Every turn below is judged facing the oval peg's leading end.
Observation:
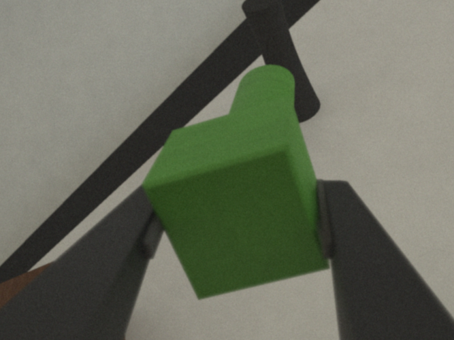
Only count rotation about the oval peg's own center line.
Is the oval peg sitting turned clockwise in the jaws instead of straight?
yes
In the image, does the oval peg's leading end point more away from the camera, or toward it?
away
